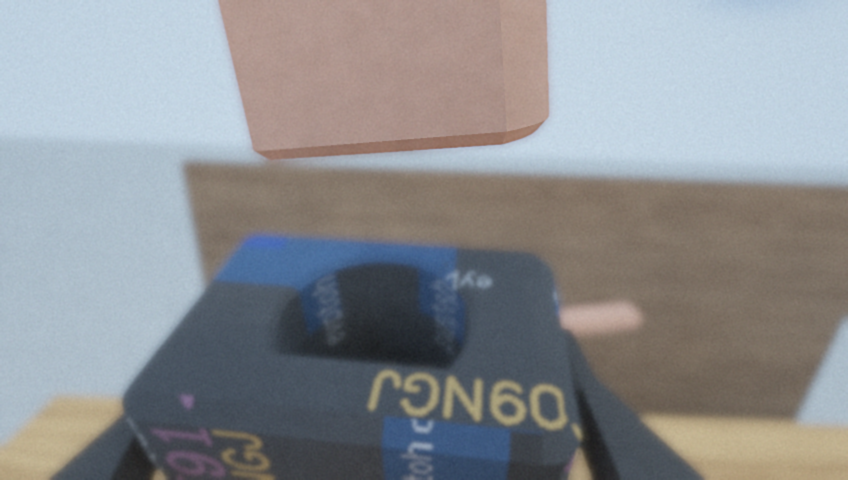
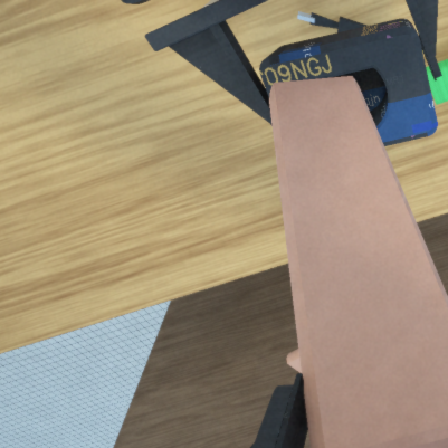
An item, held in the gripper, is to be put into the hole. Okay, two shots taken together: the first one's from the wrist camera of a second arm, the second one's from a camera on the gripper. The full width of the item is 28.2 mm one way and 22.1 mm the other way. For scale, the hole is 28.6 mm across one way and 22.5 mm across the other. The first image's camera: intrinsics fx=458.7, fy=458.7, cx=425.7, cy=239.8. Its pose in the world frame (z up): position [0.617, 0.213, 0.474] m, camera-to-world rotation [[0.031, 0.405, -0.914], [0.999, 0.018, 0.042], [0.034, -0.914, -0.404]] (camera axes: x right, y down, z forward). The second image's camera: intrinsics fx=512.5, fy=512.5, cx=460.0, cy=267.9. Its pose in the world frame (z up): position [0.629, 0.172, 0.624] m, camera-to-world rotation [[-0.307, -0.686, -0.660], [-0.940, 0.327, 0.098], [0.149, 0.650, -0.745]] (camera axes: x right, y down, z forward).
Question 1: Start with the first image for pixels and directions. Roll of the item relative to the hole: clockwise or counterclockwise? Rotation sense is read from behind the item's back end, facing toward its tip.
clockwise
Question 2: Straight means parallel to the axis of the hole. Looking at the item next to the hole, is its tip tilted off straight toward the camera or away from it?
Its tip is tilted off toward the camera.
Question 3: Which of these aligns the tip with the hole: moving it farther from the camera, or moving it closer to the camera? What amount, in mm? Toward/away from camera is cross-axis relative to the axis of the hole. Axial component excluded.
farther, 8 mm
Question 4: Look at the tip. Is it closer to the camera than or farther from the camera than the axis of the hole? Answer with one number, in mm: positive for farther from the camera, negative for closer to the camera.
-8
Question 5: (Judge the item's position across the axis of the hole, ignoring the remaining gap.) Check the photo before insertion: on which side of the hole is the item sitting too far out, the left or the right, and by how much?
The right, 5 mm
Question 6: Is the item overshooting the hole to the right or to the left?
right
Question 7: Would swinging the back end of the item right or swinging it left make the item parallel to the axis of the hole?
right
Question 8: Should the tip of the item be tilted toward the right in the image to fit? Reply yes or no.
no
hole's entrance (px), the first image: (373, 314)
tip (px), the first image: (403, 141)
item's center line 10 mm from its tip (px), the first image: (389, 31)
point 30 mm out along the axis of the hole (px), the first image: (354, 116)
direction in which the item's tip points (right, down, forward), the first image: [0.11, 0.94, 0.33]
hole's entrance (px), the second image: (349, 98)
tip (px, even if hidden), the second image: (317, 103)
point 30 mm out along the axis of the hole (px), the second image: (344, 118)
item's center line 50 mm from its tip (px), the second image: (340, 190)
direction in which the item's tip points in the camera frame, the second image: [-0.31, -0.65, 0.69]
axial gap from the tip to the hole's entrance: 30 mm
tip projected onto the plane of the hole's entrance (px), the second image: (325, 84)
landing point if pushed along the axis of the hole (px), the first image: (411, 351)
